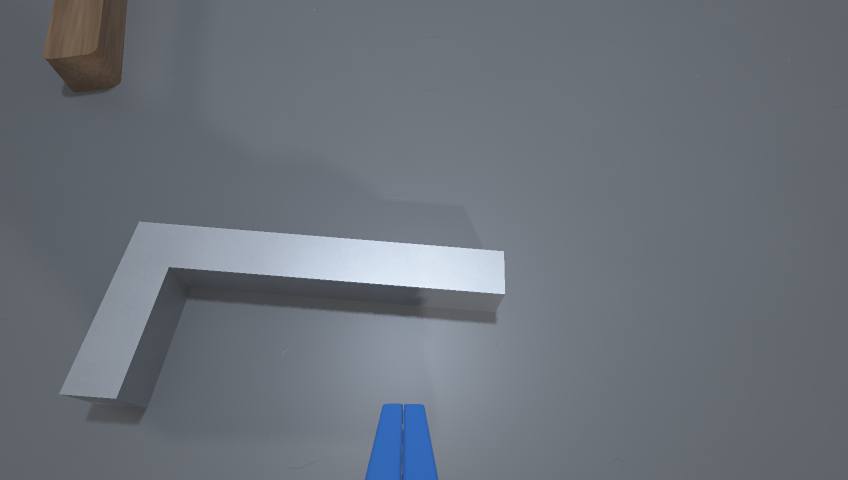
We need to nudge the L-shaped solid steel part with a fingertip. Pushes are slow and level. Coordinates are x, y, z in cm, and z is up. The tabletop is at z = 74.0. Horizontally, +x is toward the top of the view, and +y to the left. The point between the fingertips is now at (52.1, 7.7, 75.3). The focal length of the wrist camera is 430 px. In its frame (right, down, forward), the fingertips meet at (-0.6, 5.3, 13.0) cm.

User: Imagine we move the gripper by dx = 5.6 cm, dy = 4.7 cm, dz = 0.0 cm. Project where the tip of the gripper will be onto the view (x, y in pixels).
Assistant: (276, 249)

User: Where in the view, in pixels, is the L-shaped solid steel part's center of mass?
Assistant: (278, 283)

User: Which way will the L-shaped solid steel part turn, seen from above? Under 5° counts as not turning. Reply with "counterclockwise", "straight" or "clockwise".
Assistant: counterclockwise

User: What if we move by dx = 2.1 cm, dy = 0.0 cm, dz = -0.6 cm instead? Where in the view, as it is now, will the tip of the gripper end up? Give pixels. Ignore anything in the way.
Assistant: (404, 350)

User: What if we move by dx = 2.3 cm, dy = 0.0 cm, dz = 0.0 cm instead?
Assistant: (404, 340)
